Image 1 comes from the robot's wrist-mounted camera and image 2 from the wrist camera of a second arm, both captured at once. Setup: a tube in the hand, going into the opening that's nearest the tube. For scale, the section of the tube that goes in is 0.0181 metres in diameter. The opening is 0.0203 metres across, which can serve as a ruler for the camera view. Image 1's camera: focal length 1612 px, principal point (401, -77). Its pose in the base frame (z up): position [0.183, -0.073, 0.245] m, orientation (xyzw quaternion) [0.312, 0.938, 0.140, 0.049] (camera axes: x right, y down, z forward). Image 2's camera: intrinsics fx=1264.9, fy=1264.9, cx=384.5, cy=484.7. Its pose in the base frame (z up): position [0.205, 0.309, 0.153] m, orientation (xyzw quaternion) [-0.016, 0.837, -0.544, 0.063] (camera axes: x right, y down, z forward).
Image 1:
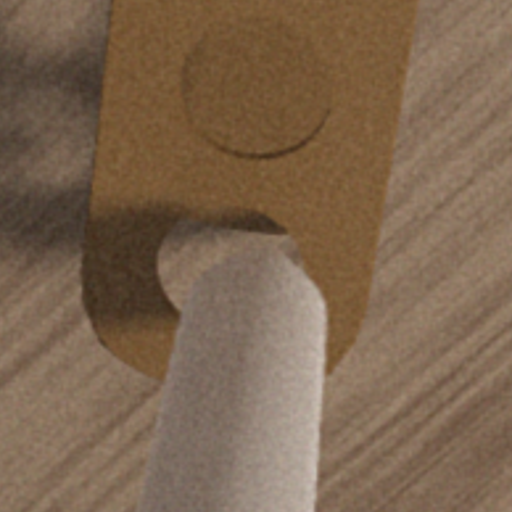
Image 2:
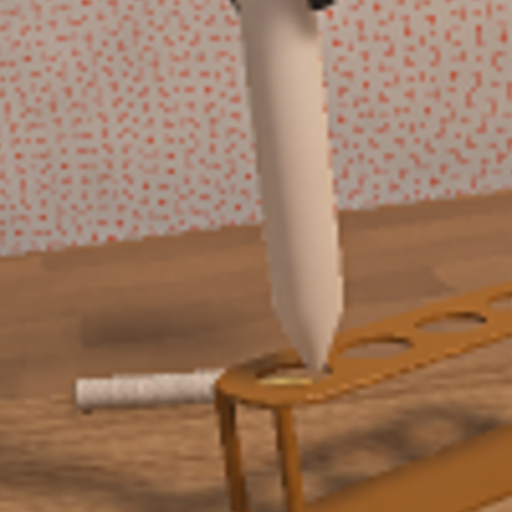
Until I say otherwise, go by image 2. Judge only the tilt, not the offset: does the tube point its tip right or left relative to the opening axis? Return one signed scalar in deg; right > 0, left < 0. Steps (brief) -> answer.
Tip at (315, 367)
50 mm back along its center line: (294, 172)
If it were straight, that would be at (292, 172)
The difference has a component of 1.9 px right
At about 4.11 px/mm, that's 1.9 / 4.11 = 0.5 mm
Its tail end leans asin(0.5 / 50) = 1° that way, so its tip points left
Answer: -1
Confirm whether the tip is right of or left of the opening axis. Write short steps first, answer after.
Tip at (315, 367), opening at (293, 374)
Gap along the axis ≈ 1.6 mm
Pushed straight in, it lands at (316, 373)
Its miss has a component of 22.2 px right
Scale that way ≈ 3.85 px/mm
Offset = 22.2 / 3.85 = 5.8 mm
Answer: Right
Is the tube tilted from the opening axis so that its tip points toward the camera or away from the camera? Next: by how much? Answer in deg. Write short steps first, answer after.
If it were straight, the tube would be seen about 72° from end-on
It's seen about 71° from end-on
Its tail end leans 72 - 71 = 1° toward the camera, so its tip points away from the camera
Answer: 1 degree away
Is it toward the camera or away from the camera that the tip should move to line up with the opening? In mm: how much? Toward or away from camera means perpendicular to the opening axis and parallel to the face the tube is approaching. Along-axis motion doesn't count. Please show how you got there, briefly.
Image 2: tip at (315, 367), opening at (293, 374)
Image 1: tip at (263, 256), opening at (229, 273)
Let g be the gap along the axis, d the offset away from image 2's camera, and s the offset to the right in image 2
s ≈ 5.8 mm
In image 2 it looks 1.1 mm out along the axis: 0.95 g + 0.31 d = 1.1
In image 1 it looks 4.0 mm across the axis (right is positive): -0.87 d + 0.5 s = 4.0
Solving: g = 1.6 mm, d = -1.3 mm
Answer: 1.3 mm away
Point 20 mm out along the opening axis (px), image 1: (212, 353)
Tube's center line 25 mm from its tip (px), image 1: (248, 358)
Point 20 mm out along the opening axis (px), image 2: (284, 299)
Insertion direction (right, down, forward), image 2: [0.09, 0.91, 0.40]
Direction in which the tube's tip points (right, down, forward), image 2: [0.08, 0.91, 0.41]
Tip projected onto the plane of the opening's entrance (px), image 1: (264, 250)
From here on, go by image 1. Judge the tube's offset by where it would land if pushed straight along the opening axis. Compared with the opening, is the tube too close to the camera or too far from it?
Too close
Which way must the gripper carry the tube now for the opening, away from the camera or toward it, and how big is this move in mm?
Away from the camera, 4.3 mm.
